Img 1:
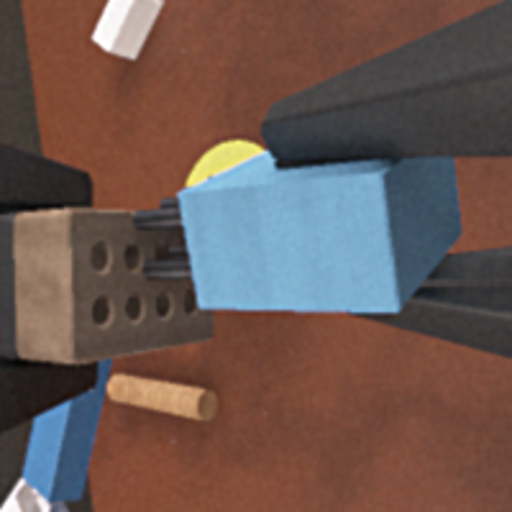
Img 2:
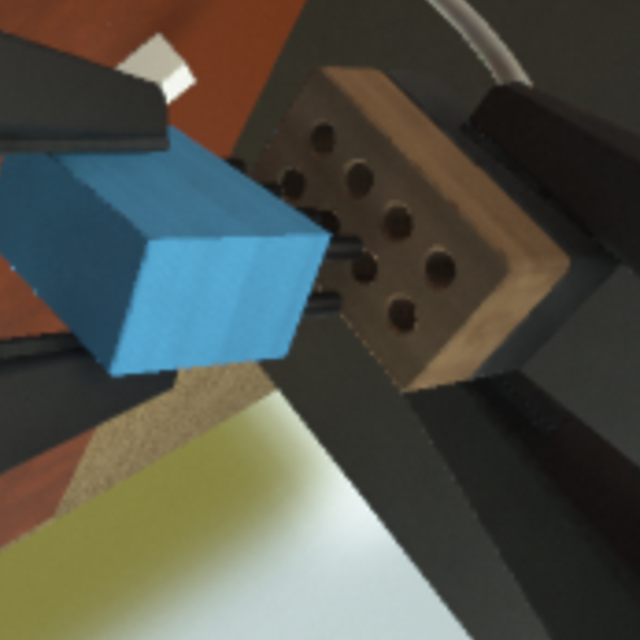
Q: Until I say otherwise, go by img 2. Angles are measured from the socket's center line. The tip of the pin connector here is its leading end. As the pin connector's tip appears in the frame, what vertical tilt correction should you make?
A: Tip tilted up
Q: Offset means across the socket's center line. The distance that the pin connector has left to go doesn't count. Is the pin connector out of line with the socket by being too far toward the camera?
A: No
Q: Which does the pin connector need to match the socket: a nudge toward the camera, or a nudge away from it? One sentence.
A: It needs a nudge toward the camera.
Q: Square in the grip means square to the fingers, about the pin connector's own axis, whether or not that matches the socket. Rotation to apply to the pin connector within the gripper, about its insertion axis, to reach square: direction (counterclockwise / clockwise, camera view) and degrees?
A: counterclockwise, 27.6°
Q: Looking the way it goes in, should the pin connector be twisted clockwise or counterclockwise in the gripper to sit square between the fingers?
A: It should be twisted counterclockwise in the gripper.
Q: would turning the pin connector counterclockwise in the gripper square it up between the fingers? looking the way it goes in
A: yes
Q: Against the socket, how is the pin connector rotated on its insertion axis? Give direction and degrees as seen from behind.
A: Anticlockwise 16.4°
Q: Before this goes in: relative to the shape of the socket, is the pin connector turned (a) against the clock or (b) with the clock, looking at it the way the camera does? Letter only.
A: a
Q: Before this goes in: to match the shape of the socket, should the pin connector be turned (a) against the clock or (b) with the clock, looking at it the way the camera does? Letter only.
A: b
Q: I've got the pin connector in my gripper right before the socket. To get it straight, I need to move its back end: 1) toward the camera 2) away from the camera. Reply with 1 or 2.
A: 1
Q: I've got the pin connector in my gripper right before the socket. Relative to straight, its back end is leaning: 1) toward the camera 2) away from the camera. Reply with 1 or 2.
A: 2
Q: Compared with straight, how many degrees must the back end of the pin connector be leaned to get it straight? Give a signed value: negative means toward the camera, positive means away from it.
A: -1.9°
